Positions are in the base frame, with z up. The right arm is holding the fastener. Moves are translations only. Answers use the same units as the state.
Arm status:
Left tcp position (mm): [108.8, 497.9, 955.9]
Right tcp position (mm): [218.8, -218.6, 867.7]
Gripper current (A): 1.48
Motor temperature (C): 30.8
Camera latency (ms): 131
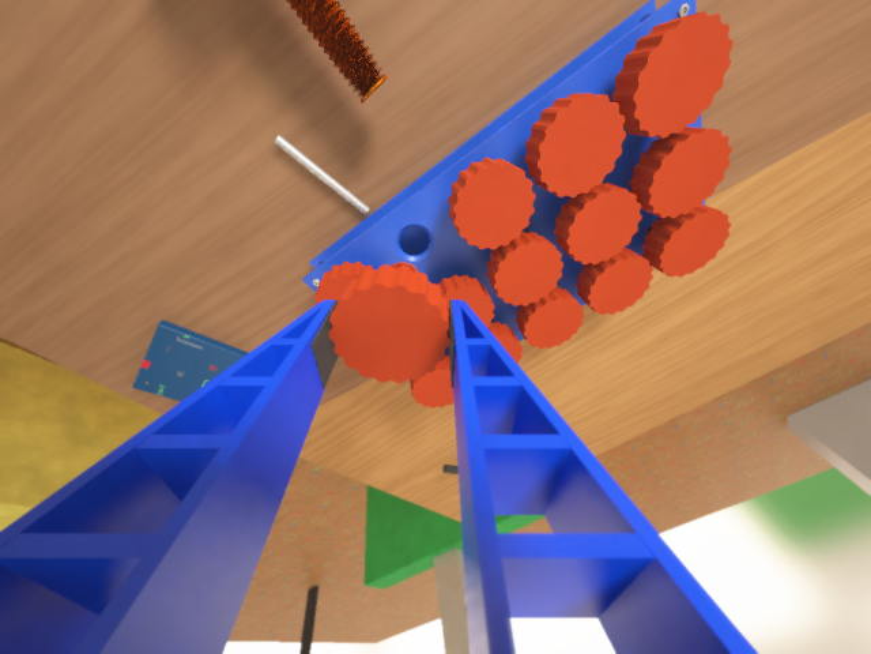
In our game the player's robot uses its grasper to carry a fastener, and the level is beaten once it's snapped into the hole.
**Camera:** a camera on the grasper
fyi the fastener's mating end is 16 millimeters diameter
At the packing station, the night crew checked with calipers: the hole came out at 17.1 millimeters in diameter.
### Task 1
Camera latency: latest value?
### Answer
131 ms
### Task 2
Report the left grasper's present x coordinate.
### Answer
108.8 mm
